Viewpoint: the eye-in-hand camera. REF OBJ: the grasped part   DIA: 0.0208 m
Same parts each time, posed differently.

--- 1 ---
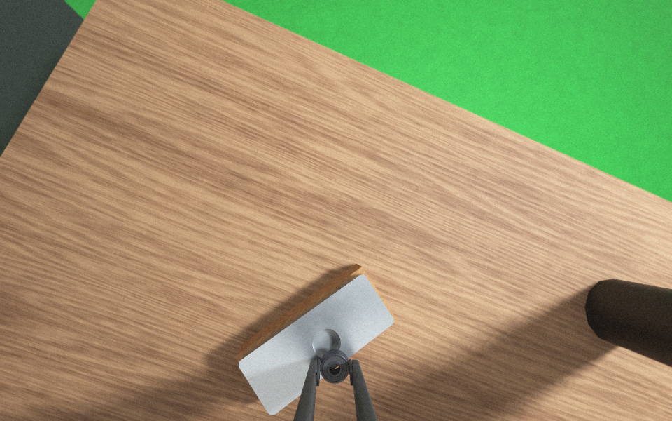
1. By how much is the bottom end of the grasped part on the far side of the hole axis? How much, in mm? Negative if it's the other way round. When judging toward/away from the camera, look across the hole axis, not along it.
14.4
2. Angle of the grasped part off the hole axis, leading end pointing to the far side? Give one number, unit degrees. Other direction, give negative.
-4
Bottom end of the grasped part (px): [334, 363]
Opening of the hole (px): [326, 343]
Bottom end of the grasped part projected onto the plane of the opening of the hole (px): [334, 362]

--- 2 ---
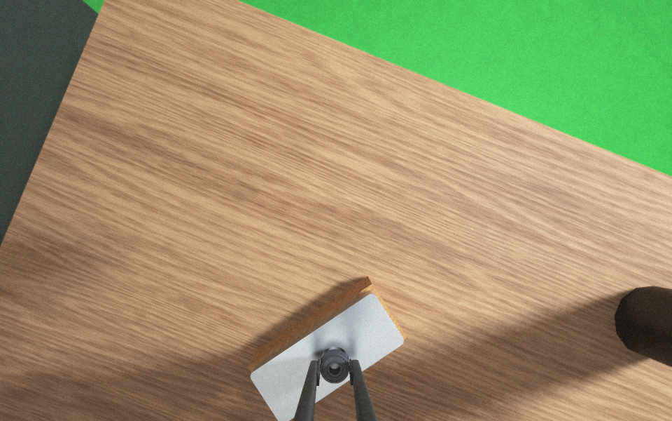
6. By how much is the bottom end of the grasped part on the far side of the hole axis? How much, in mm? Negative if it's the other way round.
0.0
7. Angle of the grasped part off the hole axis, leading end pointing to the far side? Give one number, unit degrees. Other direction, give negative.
0
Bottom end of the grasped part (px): [334, 363]
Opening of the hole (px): [334, 360]
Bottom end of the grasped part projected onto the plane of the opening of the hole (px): [334, 360]

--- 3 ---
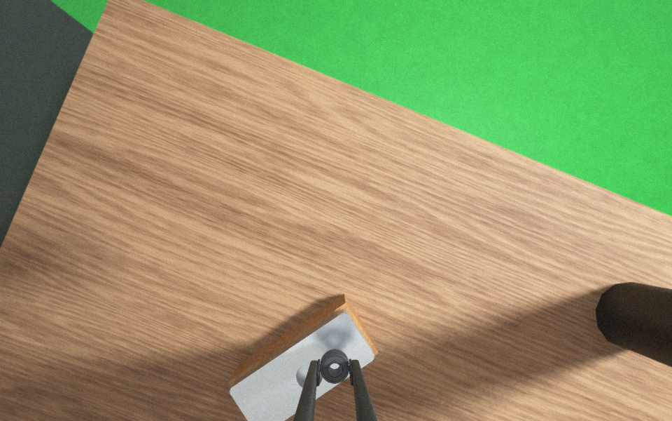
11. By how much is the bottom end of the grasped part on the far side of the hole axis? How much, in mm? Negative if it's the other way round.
-20.3
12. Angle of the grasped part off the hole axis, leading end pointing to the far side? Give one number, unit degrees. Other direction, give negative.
0
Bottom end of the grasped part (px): [334, 363]
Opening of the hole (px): [309, 376]
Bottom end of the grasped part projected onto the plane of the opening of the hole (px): [334, 351]

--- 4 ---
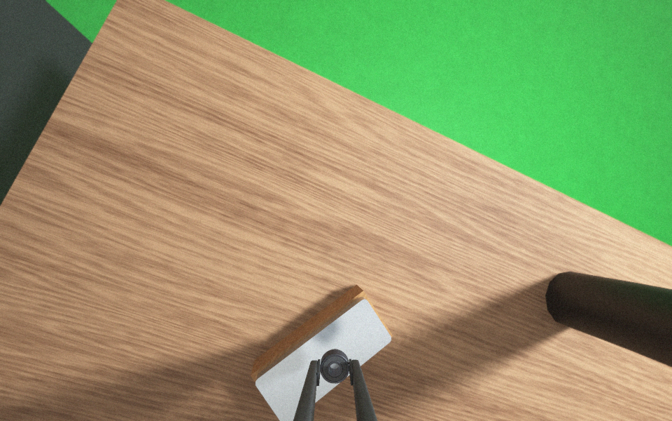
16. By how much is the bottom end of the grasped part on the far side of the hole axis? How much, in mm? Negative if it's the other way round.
-13.1
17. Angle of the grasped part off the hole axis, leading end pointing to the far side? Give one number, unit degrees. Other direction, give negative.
0
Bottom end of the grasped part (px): [334, 363]
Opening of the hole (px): [333, 361]
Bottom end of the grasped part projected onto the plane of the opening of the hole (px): [329, 345]

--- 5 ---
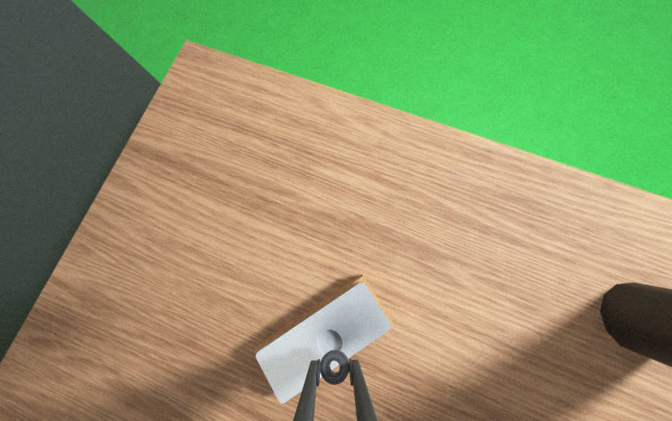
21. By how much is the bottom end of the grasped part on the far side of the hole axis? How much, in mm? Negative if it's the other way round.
5.6
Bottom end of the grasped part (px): [335, 365]
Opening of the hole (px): [329, 343]
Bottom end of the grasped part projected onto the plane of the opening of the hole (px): [337, 352]

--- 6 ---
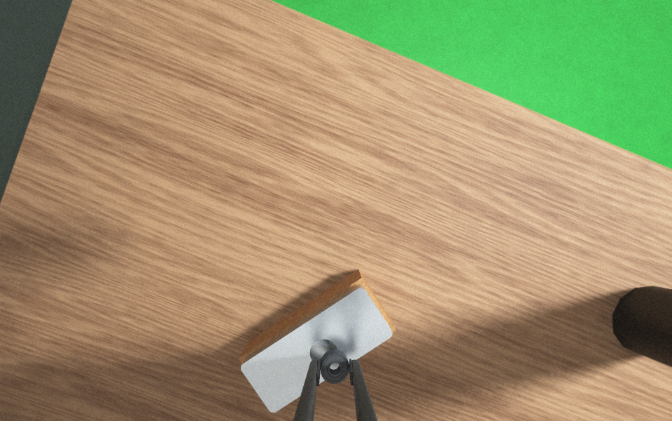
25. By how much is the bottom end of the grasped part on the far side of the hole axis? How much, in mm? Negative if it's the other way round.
4.3
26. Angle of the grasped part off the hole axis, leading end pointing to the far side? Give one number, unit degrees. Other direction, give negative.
7
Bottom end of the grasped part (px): [334, 363]
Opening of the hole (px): [323, 352]
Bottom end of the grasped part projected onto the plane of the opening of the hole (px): [333, 358]

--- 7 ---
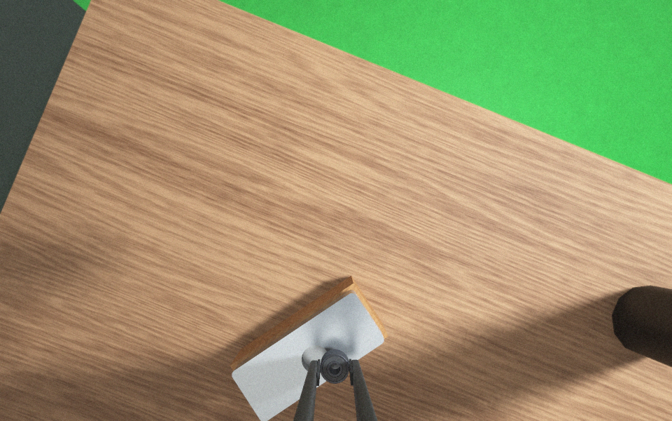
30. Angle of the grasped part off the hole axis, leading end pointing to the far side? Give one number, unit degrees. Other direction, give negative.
1
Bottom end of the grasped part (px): [334, 363]
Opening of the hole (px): [315, 359]
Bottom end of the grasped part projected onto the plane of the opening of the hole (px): [334, 359]
